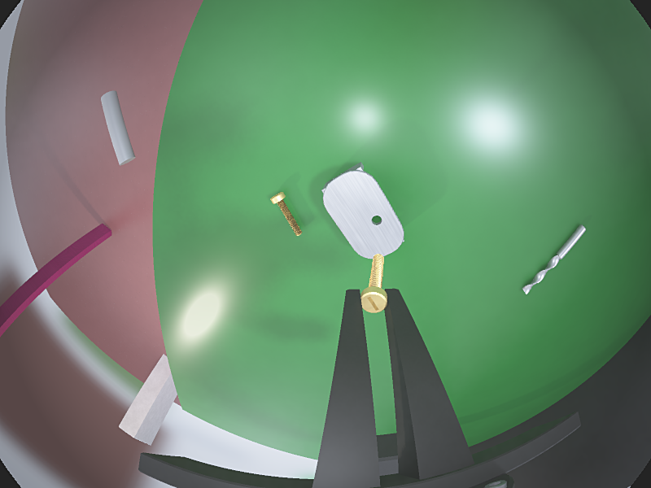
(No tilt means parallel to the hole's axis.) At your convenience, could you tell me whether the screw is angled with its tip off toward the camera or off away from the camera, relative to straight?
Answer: Away

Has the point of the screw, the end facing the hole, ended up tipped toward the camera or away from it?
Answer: Away from it

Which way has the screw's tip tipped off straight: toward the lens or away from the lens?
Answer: Away from the lens, by 3°.

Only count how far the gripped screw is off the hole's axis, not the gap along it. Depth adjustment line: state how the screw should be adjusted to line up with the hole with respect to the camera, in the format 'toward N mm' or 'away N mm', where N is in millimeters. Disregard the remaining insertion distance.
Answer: toward 2.7 mm

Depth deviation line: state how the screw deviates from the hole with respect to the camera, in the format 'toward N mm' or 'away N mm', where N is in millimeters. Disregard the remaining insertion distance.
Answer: away 2.7 mm

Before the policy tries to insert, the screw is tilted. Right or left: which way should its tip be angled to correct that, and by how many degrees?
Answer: Left, 5 degrees

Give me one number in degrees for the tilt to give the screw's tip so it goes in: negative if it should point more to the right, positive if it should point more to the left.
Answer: +5°

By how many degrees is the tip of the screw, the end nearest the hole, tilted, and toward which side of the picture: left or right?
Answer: 5° to the right
